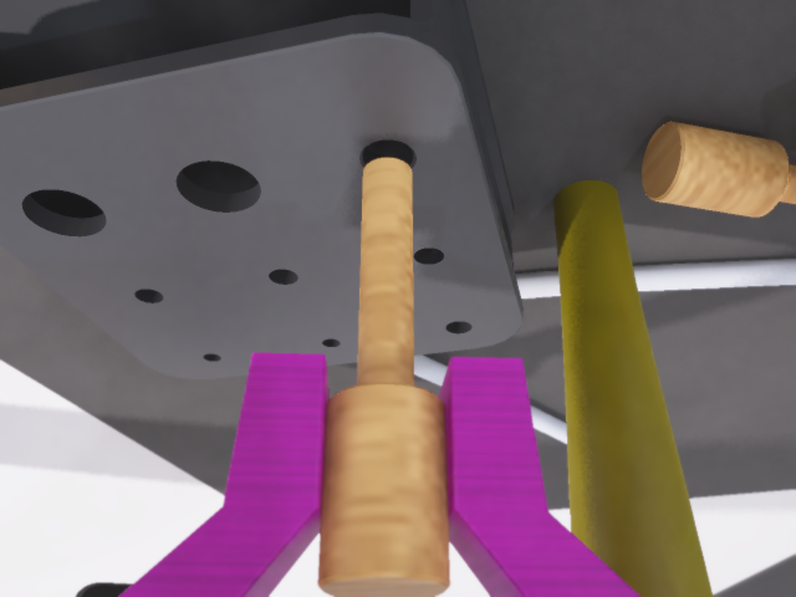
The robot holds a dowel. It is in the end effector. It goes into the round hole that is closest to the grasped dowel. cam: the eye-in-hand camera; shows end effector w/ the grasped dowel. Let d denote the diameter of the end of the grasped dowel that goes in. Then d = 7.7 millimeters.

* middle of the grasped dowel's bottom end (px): (387, 169)
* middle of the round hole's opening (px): (388, 158)
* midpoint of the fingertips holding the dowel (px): (385, 377)
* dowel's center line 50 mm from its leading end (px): (384, 478)
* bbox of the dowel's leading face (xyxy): [368, 157, 406, 181]
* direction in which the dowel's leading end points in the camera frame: [0.00, -0.86, 0.51]
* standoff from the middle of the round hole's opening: 1.4 mm
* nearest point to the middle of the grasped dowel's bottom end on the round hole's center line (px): (387, 165)
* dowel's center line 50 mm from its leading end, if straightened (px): (384, 478)
